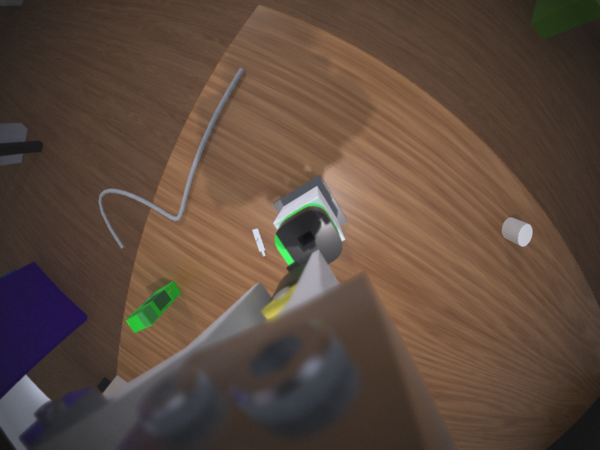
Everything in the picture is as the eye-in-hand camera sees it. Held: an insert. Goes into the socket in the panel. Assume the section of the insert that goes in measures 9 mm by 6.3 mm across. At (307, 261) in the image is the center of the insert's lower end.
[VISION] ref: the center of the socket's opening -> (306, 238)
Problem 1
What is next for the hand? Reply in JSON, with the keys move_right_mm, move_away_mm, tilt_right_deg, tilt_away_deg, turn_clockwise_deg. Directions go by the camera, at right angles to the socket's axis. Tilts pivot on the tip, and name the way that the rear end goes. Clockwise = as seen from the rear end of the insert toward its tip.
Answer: {"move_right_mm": -1.3, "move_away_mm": -6.4, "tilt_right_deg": 4, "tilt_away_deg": 5, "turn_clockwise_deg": 4}
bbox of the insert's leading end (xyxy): [297, 252, 316, 269]
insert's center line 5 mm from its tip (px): (306, 264)
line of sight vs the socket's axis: 18°
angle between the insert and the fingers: 0°
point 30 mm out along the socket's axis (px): (304, 257)
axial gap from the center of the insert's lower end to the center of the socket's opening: 19.3 mm
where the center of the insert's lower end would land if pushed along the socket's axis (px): (307, 249)
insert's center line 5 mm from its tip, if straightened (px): (306, 264)
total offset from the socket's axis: 6.5 mm
